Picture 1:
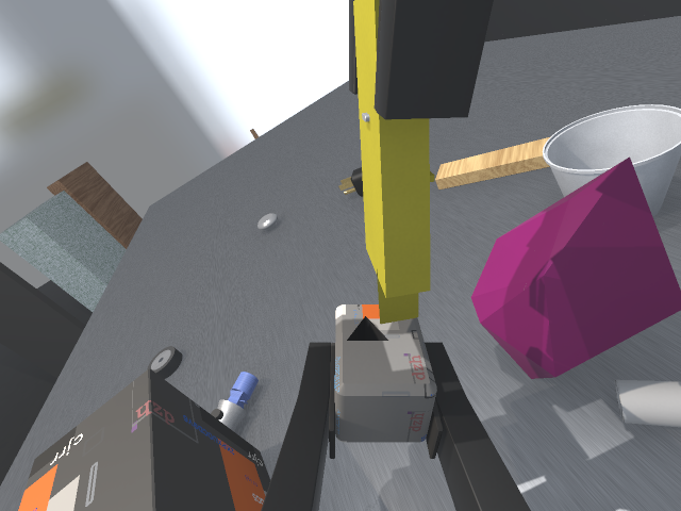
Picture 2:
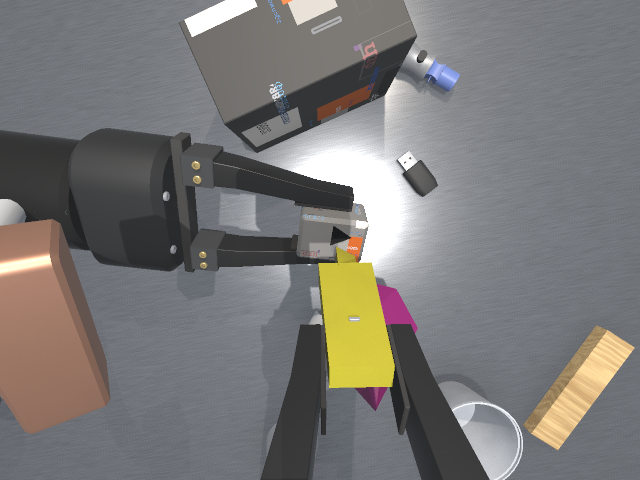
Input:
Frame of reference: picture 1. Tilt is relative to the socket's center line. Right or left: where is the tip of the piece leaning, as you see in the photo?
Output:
right
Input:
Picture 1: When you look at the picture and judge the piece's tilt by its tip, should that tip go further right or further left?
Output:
The tip should go further left.
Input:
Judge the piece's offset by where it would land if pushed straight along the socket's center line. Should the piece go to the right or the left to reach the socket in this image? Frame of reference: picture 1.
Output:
The left
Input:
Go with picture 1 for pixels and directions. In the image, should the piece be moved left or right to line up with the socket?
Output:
Left
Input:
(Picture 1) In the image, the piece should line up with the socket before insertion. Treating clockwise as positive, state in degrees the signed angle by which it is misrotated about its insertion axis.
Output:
-8°
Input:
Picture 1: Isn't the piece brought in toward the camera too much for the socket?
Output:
No
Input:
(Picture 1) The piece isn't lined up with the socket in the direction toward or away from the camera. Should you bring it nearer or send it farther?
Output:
Nearer
